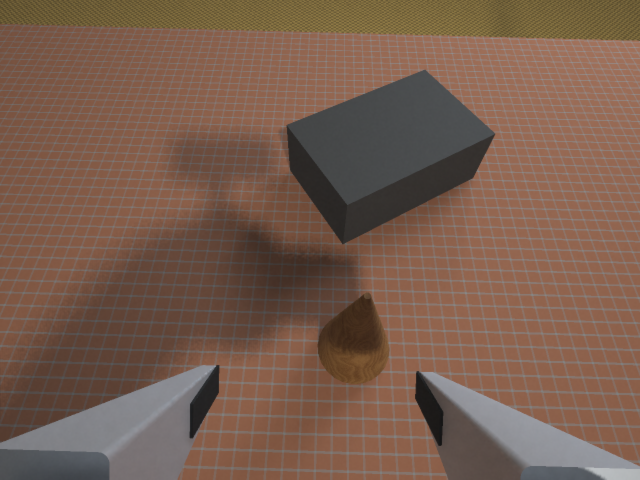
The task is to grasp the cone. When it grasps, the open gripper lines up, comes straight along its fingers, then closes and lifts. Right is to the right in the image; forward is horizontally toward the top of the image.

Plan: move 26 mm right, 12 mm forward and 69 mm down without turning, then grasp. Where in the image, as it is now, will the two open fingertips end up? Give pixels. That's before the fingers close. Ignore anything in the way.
(294, 385) and (434, 390)

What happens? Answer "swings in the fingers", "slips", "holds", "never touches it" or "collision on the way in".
never touches it
